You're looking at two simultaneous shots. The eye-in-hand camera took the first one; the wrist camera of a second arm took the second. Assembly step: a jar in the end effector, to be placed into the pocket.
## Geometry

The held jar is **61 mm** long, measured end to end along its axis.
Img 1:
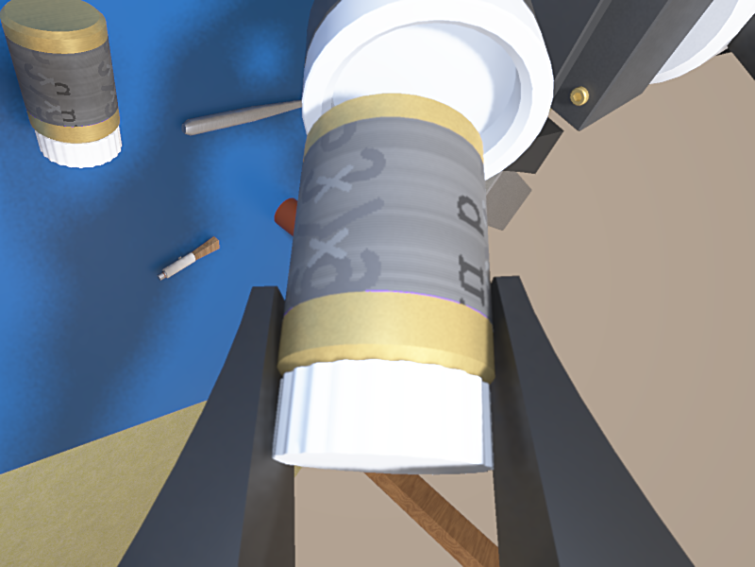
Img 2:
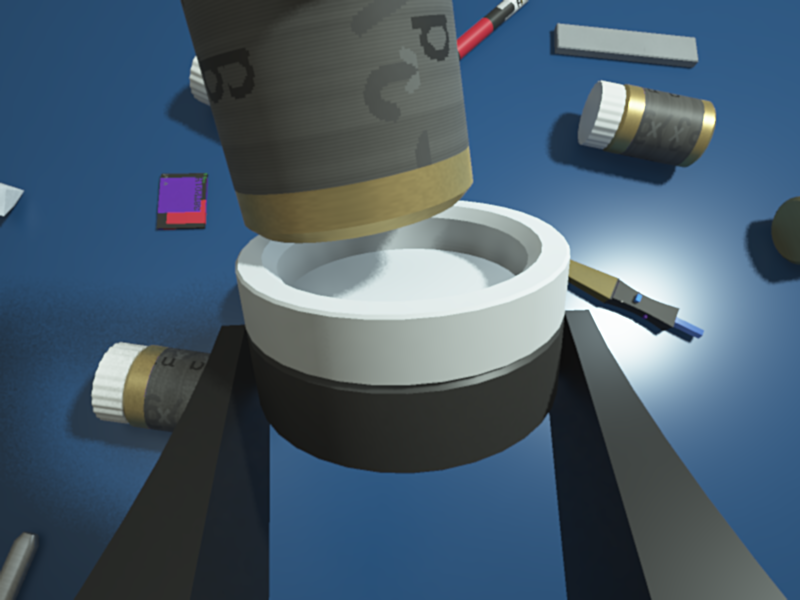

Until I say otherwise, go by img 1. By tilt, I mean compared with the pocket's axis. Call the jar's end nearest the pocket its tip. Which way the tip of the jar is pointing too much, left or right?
It points too much to the right.
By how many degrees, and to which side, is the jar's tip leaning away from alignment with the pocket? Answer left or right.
5 degrees, right
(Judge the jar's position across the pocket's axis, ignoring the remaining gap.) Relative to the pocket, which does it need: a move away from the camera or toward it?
toward
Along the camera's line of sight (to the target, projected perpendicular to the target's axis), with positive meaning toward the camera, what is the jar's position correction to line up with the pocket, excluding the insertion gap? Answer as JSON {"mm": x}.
{"mm": 4.1}
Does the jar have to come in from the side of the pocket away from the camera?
Yes
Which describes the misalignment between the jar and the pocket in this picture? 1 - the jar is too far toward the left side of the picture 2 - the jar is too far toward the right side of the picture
1
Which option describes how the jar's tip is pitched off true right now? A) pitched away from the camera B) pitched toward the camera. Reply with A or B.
B
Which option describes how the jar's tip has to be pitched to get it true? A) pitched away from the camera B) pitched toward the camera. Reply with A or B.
A
